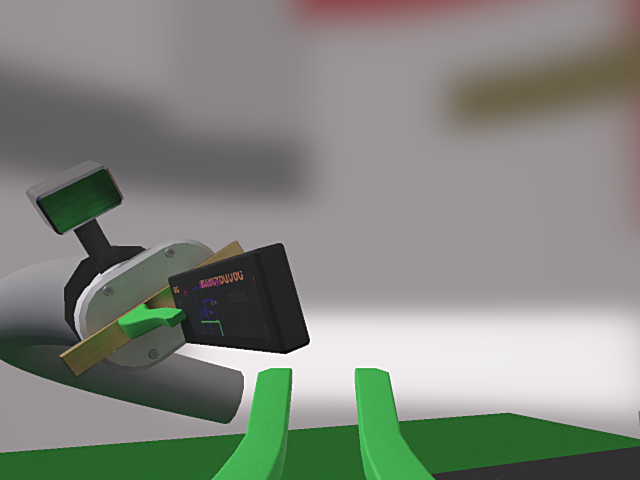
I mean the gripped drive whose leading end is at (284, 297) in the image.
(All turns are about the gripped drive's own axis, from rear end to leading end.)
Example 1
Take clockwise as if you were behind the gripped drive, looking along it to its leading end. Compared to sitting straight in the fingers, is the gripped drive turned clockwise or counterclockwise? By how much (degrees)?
Counterclockwise, 18°

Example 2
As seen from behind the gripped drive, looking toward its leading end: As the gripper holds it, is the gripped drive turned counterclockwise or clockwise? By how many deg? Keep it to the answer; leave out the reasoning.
Counterclockwise, 18°

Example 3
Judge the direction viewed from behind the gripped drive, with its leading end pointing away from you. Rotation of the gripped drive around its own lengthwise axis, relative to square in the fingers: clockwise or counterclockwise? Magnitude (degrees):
Counterclockwise, 18°
